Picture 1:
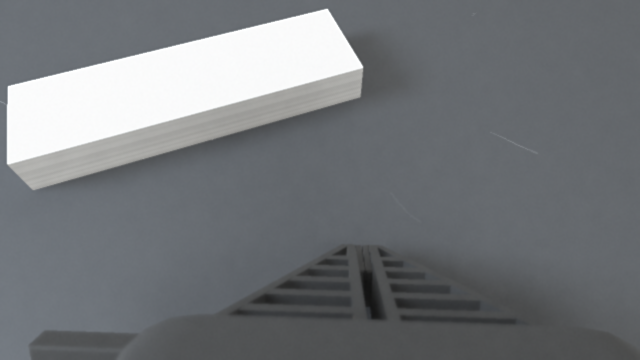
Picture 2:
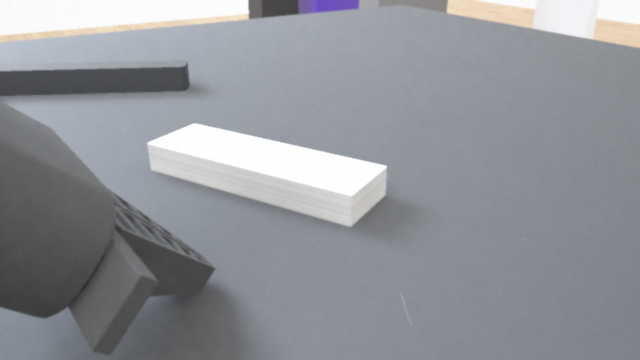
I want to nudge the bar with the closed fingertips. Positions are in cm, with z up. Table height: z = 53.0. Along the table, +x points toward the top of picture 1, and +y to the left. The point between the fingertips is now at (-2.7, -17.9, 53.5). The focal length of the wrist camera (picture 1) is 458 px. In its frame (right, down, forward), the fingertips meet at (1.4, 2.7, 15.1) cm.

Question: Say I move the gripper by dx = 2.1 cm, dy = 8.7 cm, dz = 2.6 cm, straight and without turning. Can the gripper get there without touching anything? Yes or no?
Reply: Yes
